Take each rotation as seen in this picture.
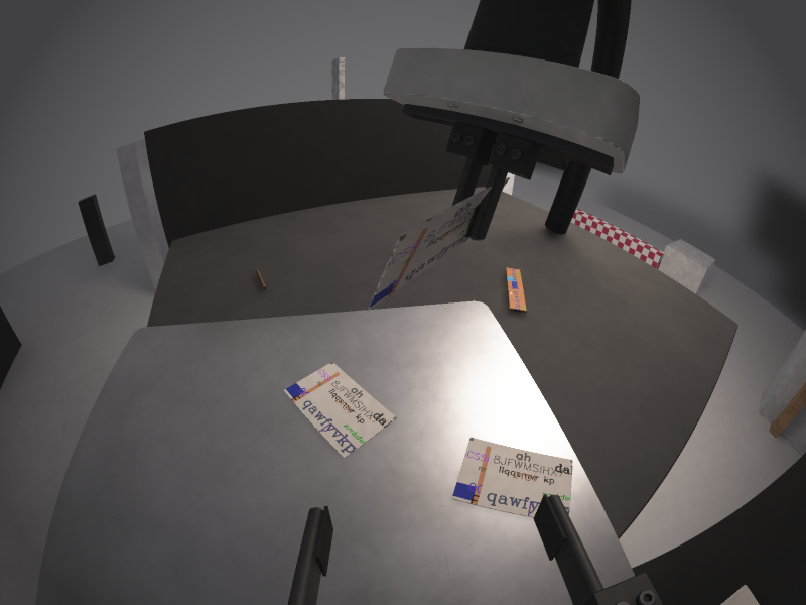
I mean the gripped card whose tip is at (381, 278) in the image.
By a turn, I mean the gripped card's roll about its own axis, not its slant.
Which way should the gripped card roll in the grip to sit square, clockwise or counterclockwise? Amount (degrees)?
23° counterclockwise
